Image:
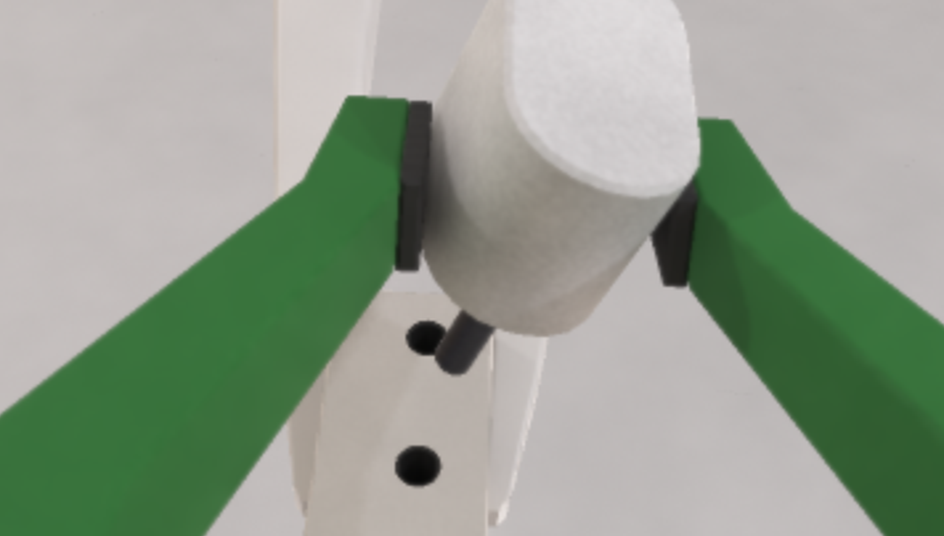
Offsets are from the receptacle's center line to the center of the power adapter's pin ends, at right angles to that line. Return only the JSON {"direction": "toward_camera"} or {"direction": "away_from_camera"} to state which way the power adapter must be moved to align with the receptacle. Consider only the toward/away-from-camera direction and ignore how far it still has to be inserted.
{"direction": "toward_camera"}
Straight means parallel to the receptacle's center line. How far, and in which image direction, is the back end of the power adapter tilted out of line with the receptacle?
17.8° to the right
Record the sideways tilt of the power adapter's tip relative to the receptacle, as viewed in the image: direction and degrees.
Left, 17.8°
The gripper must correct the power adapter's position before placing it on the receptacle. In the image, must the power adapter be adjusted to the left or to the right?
To the left
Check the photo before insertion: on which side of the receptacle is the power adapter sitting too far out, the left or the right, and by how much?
The right, 3.1 mm
